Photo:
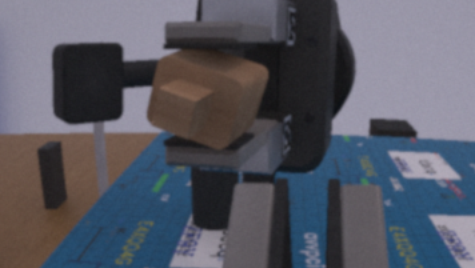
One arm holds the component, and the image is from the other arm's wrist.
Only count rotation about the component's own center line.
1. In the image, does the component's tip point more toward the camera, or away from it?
Toward
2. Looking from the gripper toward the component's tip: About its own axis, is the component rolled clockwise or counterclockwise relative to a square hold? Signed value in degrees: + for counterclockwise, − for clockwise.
17
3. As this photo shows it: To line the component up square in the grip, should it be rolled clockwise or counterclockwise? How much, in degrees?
Counterclockwise, 17°
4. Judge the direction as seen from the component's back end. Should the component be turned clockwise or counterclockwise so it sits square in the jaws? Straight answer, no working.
Clockwise
